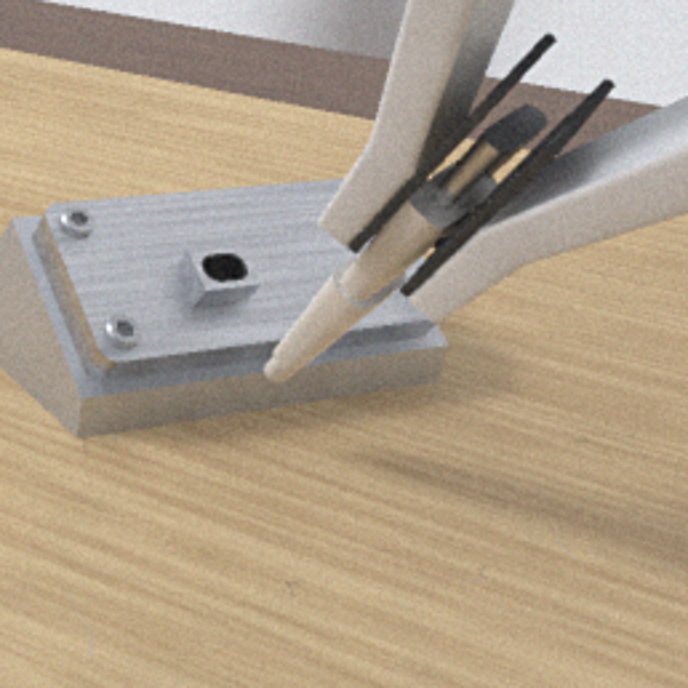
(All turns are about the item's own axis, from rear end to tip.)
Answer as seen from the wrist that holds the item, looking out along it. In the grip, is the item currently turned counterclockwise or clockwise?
Clockwise
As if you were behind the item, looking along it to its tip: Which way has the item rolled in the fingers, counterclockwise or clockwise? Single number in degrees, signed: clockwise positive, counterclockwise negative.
9
